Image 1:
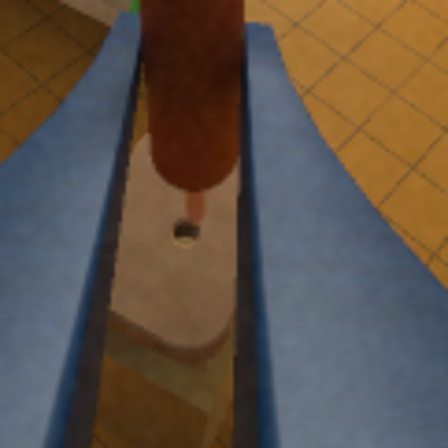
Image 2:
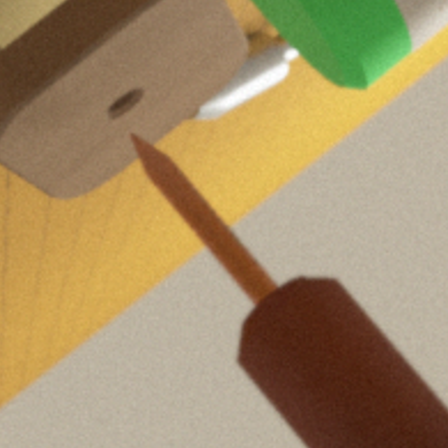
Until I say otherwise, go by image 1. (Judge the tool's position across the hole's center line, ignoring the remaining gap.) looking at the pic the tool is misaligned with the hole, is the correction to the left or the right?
to the left
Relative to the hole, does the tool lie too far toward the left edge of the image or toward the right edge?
It lies too far toward the right edge.
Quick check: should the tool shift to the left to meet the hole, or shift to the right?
It should shift to the left.
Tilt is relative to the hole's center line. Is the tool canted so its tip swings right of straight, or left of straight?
Right
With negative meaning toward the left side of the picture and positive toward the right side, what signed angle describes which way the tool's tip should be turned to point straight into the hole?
-1.8°
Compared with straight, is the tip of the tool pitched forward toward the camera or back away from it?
The tip is pitched back away from the camera.
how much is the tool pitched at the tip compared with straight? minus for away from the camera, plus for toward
-2.5°
